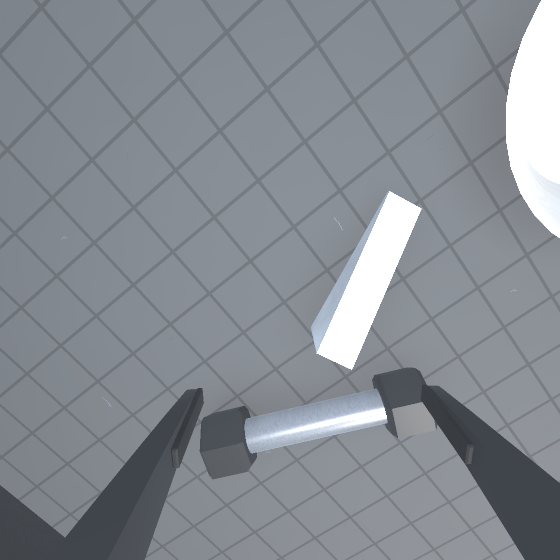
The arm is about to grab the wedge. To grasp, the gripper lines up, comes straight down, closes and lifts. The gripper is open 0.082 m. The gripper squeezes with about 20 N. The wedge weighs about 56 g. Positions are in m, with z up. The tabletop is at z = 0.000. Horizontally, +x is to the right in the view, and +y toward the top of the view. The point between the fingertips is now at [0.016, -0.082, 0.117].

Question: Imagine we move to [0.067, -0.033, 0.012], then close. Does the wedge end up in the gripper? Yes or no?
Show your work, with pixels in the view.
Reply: Open fingertips: [314, 234] and [439, 231]
Their height above the table: 0.012 m
Way in: clear.
The fingers overlap it by 0.003 m from their tips.
They meet a corner or a slope.
That's too steep for friction to hold.
Answer: No

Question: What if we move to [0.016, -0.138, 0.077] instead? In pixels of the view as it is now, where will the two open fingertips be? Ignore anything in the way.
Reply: [227, 441] and [378, 439]

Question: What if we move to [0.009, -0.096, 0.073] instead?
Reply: [210, 368] and [368, 365]

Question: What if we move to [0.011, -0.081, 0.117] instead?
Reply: [189, 392] and [407, 389]

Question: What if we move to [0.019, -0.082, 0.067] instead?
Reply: [232, 338] and [386, 335]

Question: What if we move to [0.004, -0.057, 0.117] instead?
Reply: [165, 334] and [394, 330]

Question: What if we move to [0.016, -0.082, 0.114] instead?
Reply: [205, 389] and [417, 386]
